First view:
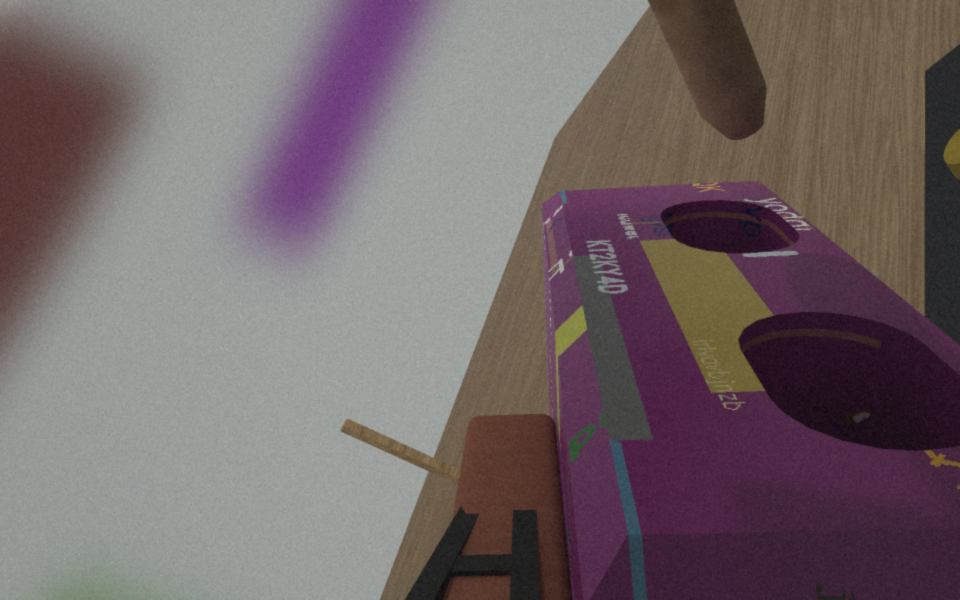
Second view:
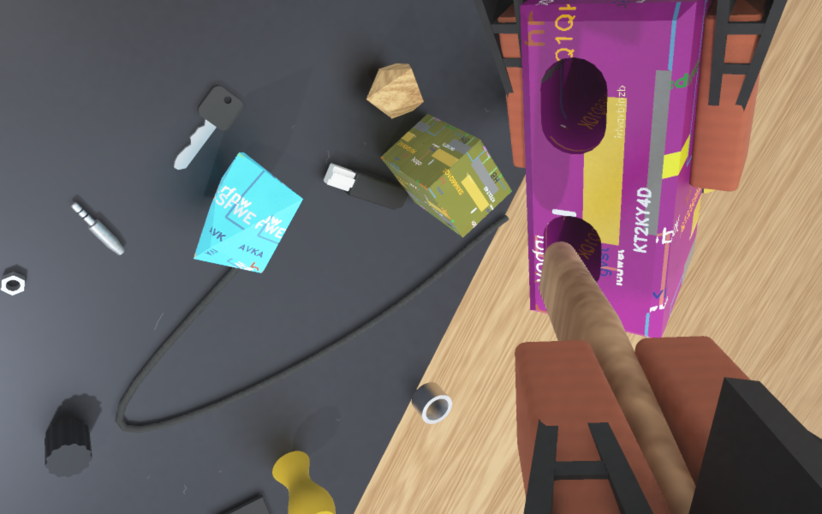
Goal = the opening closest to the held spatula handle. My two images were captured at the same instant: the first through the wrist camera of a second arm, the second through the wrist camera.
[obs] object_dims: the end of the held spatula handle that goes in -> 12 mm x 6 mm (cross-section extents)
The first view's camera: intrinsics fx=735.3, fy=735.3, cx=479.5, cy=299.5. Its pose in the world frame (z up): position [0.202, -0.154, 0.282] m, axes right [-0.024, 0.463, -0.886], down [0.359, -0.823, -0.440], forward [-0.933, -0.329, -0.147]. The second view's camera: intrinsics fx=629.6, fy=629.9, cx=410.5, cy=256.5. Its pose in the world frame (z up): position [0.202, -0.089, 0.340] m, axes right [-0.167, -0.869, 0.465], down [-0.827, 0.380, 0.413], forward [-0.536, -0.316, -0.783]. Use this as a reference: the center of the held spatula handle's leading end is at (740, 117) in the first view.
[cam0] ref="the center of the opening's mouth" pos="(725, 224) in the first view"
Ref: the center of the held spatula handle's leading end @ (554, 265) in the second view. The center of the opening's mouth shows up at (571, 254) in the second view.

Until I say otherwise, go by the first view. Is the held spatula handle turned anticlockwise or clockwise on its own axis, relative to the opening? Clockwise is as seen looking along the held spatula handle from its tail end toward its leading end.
Clockwise

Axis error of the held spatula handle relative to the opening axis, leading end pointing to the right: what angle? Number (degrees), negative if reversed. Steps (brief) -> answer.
Leading end at (740, 117)
10 mm back along its center line: (702, 27)
If it were straight, that would be at (748, 3)
The difference has a component of 43.6 px to the left
At about 11.95 px/mm, that's 43.6 / 11.95 = 3.6 mm
Its tail end leans asin(3.6 / 10) = 21° that way, so its leading end points to the right
Answer: 21

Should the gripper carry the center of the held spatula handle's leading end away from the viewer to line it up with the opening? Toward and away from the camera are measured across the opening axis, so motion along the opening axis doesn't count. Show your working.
The first view: leading end at (740, 117), opening at (725, 224)
The second view: leading end at (554, 265), opening at (571, 254)
Let g be the gap along the axis, d the offset away from the first view's camera, and s the offset to the right in the first view
s ≈ 0.7 mm
In the first view it looks 10.1 mm out along the axis: 0.95 g + 0.3 d = 10.1
In the second view it looks 3.7 mm out along the axis: 0.6 g + 0.79 d + 0.15 s = 3.7
Solving: g = 12.1 mm, d = -4.6 mm
Answer: Yes

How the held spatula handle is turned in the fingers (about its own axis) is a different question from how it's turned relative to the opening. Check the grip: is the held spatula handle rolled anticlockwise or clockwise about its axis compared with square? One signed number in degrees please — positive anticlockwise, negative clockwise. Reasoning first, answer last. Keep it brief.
Across its leading end, its midline runs from (722, 125) to (759, 108)
Square in the fingers, that would run from (722, 127) to (758, 107)
So it's rolled about 9° clockwise
Answer: -9

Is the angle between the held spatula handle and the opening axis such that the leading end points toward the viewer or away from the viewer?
Away

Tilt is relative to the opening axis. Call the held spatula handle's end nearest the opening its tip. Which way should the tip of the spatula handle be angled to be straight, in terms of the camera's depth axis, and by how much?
Toward the camera, 25°

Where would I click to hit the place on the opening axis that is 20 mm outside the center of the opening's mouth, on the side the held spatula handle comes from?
(738, 24)

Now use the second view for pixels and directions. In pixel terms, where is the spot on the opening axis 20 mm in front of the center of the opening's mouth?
(537, 307)

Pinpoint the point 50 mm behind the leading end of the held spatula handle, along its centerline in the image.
(615, 388)

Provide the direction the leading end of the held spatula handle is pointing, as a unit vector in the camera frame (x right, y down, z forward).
[0.07, -0.28, 0.96]

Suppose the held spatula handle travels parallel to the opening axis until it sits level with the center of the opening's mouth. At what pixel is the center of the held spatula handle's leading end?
(574, 236)

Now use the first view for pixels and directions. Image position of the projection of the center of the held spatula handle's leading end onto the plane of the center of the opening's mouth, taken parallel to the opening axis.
(732, 237)

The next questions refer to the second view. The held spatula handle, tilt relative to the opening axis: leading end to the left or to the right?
Left

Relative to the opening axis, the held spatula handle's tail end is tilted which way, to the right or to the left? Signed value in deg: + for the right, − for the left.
16
